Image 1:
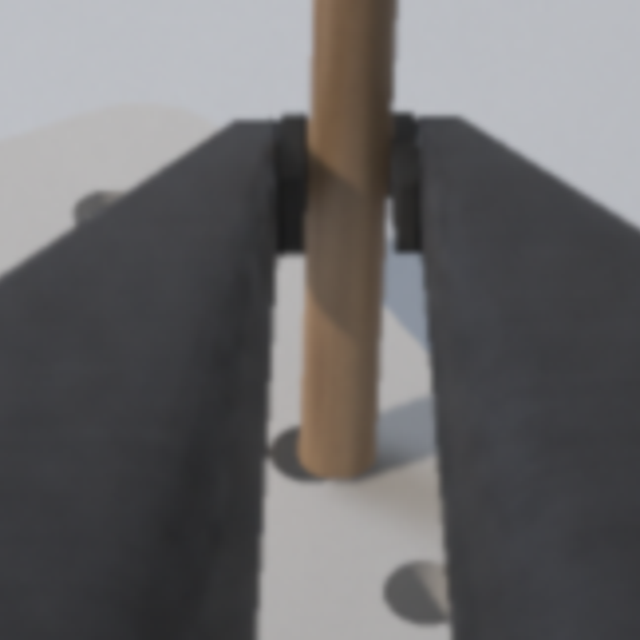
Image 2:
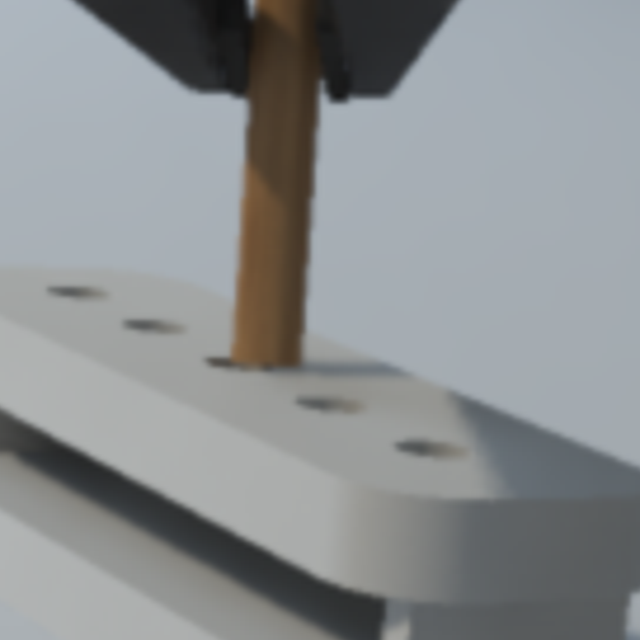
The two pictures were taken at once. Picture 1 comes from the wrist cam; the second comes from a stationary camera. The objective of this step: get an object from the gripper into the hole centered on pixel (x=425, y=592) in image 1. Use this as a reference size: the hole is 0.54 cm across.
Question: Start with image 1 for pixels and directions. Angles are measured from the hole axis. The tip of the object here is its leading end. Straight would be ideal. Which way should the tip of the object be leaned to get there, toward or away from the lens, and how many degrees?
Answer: Away from the lens, 5°
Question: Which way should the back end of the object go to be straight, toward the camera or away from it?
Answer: Toward the camera, by 5°.
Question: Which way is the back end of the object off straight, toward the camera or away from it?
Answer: Away from the camera, by 5°.
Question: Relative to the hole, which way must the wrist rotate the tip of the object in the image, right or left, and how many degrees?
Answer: Left, 2 degrees
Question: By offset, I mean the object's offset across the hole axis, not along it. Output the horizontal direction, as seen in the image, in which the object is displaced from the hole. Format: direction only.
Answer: left
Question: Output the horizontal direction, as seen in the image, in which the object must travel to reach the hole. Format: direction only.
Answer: right
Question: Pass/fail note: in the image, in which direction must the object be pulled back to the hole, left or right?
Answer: Right
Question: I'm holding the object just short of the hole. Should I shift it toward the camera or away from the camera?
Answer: I should shift it toward the camera.
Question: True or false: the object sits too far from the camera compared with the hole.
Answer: True
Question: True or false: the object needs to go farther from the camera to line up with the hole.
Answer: False
